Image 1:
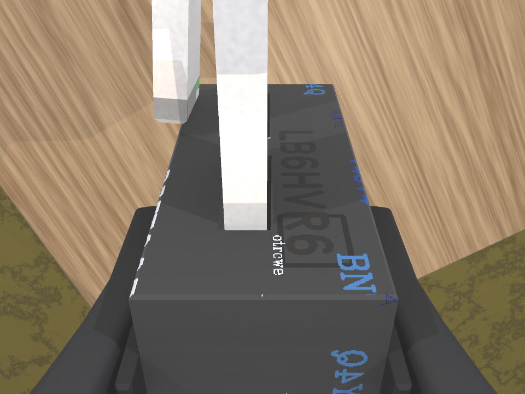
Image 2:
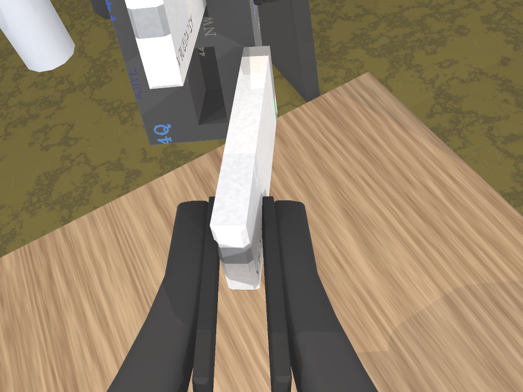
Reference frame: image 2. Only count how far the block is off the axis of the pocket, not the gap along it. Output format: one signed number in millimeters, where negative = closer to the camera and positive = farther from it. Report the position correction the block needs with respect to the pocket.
4.6

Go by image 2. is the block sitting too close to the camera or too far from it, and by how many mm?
too close to the camera, 4.6 mm

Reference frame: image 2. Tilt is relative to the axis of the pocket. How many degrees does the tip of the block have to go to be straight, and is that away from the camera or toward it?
8.9°, away from the camera

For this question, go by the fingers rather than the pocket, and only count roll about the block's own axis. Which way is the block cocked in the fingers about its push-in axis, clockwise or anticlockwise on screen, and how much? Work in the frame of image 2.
anticlockwise, 8.0°

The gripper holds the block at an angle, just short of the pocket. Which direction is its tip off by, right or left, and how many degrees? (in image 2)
Right, 2.2 degrees

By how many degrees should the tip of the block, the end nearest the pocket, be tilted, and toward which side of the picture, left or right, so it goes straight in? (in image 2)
2.2° to the left

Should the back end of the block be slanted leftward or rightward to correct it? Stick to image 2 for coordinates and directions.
It should be slanted rightward.

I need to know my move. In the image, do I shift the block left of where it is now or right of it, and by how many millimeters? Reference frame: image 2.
Left of it, 11.1 mm
